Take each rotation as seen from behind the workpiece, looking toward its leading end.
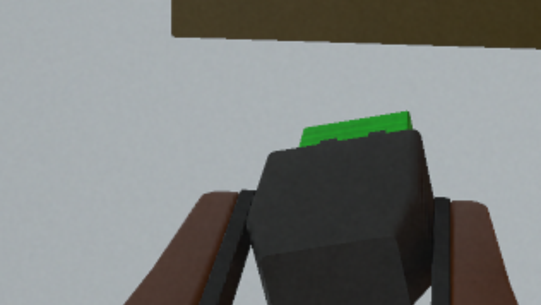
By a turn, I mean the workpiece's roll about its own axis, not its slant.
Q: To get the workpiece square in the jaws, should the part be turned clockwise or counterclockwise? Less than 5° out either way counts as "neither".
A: Clockwise
